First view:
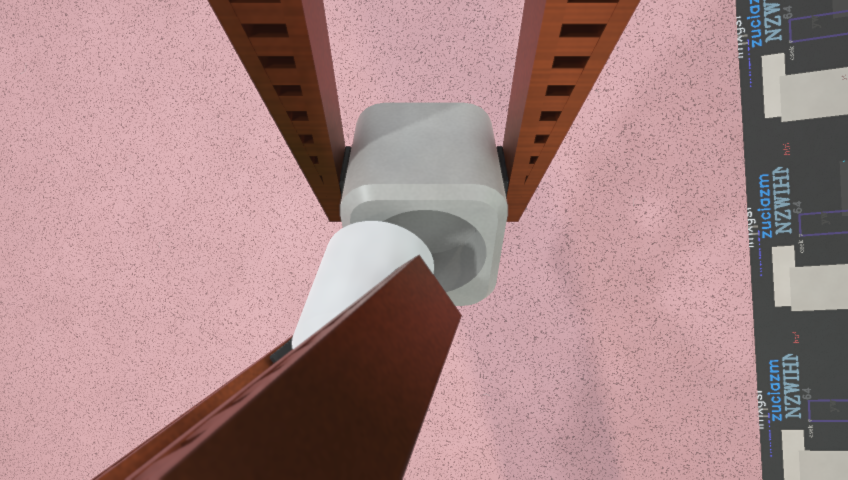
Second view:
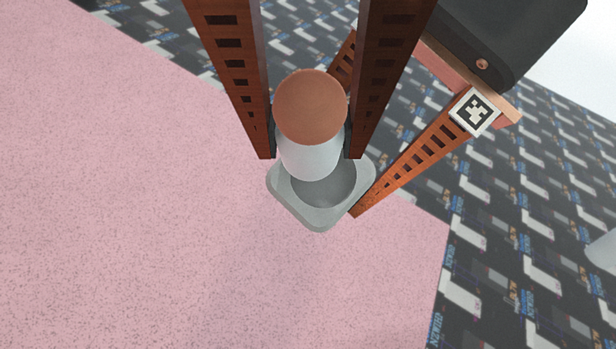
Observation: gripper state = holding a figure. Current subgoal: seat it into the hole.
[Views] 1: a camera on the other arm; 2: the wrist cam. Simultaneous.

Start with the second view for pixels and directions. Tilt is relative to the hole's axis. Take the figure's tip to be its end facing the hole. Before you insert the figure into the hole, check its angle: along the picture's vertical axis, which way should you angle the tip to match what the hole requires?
Up
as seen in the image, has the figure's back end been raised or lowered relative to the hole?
it's been raised.
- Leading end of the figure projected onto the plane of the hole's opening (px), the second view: [309, 154]
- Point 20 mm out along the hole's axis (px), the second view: [326, 168]
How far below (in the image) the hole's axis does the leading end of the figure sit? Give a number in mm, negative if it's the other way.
-8.5
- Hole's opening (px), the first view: [425, 256]
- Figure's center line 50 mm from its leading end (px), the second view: [309, 100]
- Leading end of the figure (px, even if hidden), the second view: [309, 153]
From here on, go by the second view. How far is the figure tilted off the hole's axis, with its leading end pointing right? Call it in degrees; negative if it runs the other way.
2
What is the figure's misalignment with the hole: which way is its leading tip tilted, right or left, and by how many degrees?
Right, 2 degrees
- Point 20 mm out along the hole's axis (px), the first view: [425, 328]
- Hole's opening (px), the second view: [323, 174]
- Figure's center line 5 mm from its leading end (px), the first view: [376, 277]
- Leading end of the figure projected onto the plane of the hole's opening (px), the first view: [381, 249]
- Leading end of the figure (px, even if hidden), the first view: [380, 261]
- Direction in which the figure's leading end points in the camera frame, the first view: [0.10, -0.65, 0.75]
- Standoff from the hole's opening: 3.8 mm
